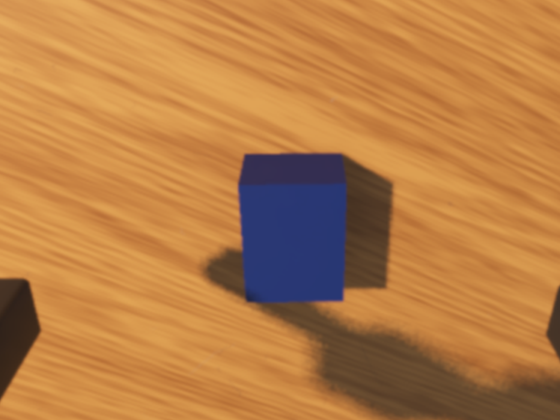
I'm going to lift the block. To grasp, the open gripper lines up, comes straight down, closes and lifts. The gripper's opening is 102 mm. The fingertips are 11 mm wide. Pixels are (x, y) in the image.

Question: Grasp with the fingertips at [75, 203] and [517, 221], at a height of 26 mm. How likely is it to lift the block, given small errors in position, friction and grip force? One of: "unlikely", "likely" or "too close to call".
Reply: unlikely
